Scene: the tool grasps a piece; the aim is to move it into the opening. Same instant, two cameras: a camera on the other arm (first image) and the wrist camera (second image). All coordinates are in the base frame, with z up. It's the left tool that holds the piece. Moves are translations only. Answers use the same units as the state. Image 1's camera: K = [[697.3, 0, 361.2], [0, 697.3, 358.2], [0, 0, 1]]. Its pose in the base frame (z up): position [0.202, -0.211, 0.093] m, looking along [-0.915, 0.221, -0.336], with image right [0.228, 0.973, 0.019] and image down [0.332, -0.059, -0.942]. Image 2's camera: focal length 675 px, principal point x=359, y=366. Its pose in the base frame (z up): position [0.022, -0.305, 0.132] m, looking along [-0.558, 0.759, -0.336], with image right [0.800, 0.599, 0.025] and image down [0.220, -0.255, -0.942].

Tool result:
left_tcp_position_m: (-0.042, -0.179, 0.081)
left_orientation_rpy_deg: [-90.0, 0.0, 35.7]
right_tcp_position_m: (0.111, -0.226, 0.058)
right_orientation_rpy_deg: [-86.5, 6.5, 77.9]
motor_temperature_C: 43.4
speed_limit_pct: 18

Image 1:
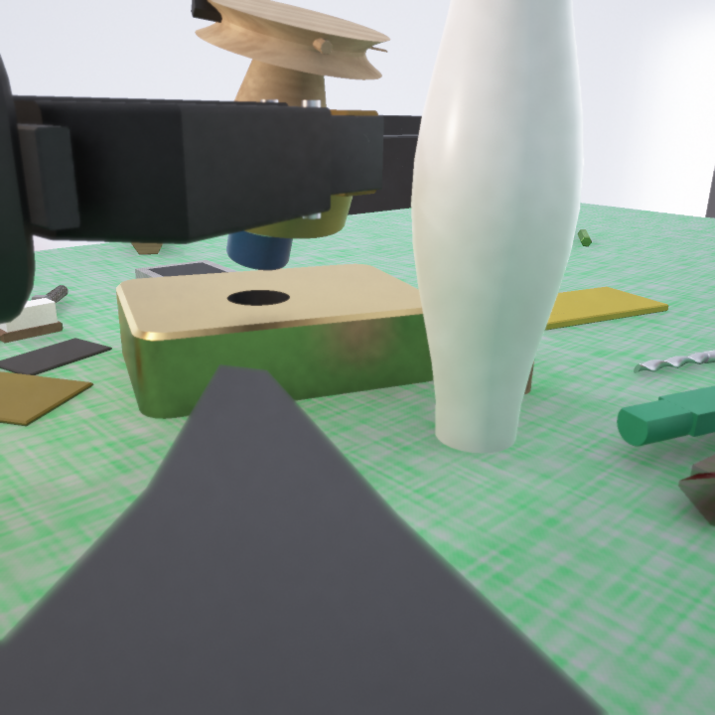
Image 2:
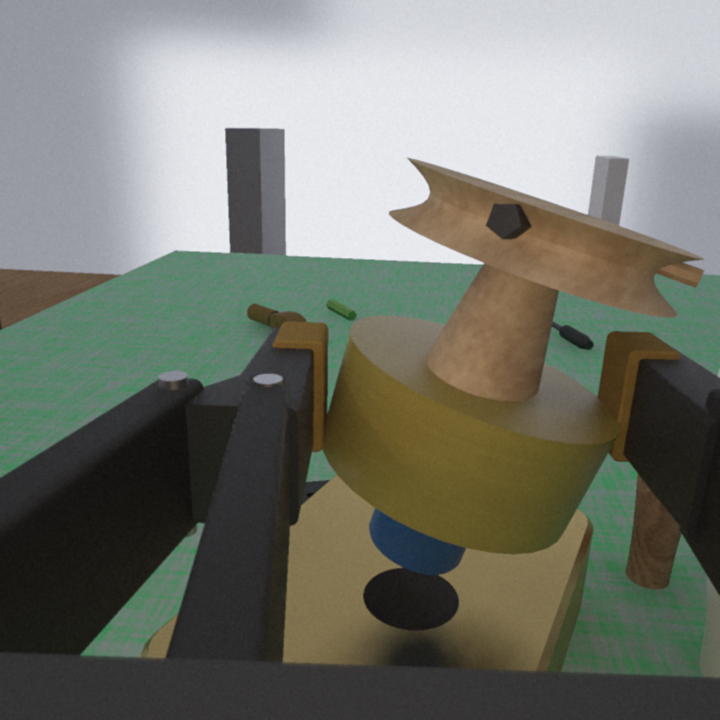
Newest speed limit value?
18%

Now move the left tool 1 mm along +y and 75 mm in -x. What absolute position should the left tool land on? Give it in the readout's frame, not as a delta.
(-0.117, -0.178, 0.081)
